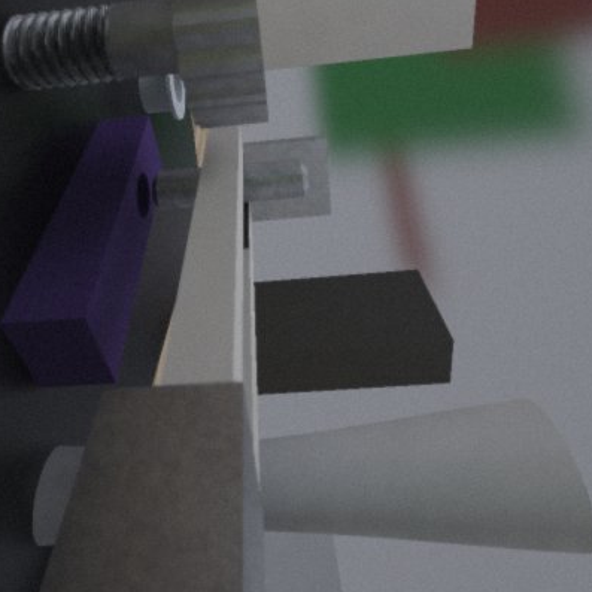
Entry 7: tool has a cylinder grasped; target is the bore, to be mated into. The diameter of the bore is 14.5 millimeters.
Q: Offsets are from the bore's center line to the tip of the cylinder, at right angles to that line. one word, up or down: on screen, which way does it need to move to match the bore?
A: down
